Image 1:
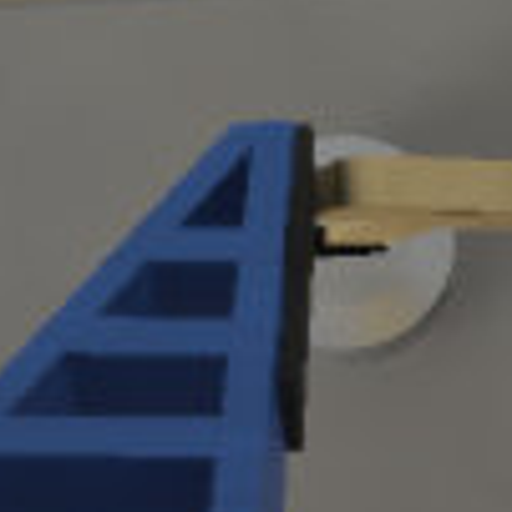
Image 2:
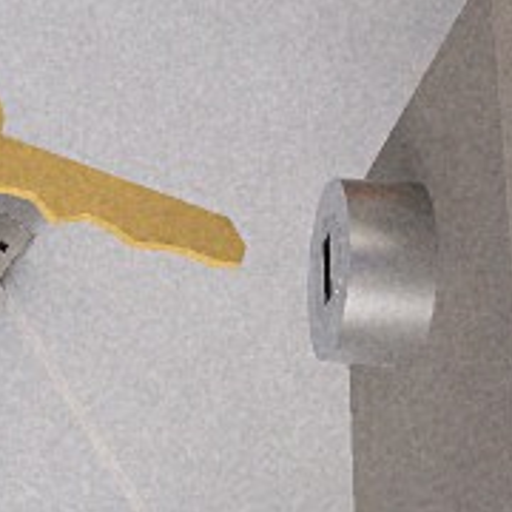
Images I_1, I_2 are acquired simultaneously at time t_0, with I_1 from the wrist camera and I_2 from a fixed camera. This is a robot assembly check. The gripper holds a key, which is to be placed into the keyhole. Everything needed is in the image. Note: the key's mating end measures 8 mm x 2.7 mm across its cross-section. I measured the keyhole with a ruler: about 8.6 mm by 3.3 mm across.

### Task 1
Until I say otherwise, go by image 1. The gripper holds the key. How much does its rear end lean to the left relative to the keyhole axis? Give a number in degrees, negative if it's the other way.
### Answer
-14
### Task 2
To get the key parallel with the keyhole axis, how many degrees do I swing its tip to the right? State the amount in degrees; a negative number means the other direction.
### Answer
14
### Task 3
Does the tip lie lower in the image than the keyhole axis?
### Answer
Yes
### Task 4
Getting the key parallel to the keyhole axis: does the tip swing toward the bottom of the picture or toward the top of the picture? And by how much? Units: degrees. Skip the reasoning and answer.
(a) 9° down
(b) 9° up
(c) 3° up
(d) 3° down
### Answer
a
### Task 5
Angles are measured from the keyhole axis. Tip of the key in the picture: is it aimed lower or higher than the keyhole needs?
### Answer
higher
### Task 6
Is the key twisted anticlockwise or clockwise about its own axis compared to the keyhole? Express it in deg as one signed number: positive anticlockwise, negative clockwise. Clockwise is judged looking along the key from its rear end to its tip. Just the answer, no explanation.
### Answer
-4
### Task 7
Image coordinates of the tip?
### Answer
[340, 230]
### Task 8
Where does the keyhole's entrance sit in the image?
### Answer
[344, 240]
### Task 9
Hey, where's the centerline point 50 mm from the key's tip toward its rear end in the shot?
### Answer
[466, 186]
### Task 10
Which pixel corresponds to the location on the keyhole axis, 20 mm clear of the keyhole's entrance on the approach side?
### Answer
[334, 193]
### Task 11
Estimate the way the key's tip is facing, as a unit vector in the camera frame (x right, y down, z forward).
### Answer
[-0.25, 0.11, 0.96]
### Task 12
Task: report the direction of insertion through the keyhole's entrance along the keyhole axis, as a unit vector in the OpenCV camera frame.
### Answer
[-0.01, 0.27, 0.96]
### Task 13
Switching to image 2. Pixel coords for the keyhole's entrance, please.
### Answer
[327, 269]
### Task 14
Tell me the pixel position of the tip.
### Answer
[240, 258]
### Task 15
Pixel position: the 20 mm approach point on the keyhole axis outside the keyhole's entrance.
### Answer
[164, 257]
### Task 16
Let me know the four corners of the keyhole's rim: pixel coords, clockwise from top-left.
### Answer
[329, 232], [331, 296], [325, 306], [323, 242]
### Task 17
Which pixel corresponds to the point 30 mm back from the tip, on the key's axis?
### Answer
[11, 174]
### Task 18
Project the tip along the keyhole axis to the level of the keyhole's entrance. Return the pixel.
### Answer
[330, 264]
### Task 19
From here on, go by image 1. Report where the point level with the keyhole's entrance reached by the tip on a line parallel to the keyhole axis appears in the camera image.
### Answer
[345, 254]
